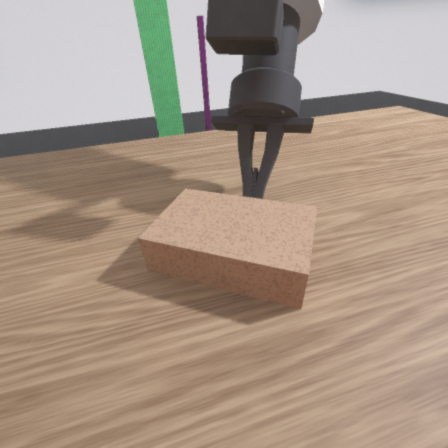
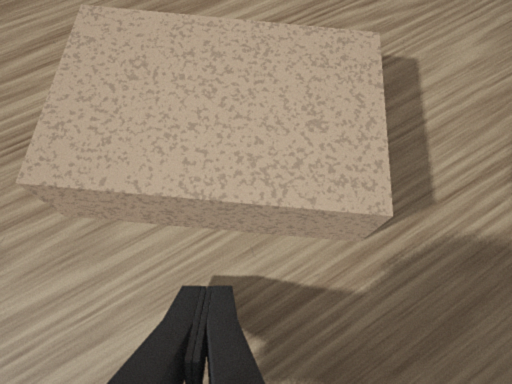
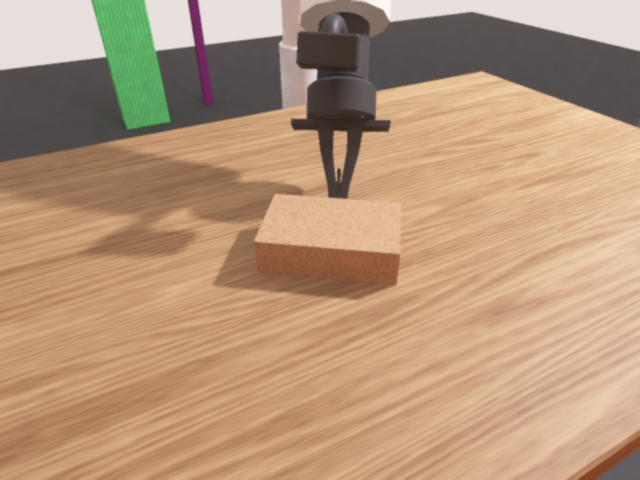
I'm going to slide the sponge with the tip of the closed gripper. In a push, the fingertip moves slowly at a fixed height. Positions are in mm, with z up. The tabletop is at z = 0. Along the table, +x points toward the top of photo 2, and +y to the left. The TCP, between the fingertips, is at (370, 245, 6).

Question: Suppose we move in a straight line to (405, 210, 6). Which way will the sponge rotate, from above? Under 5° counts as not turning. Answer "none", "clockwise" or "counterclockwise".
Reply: counterclockwise
